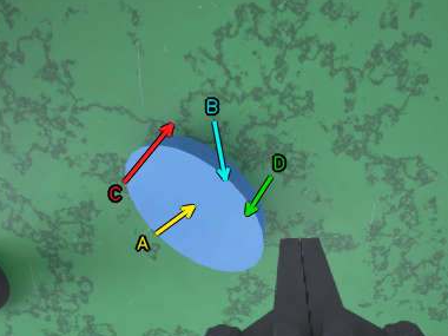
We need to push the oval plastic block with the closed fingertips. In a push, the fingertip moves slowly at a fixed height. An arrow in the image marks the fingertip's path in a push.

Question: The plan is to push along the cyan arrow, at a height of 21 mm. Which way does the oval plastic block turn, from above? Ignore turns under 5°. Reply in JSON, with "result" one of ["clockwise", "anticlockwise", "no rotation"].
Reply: {"result": "clockwise"}
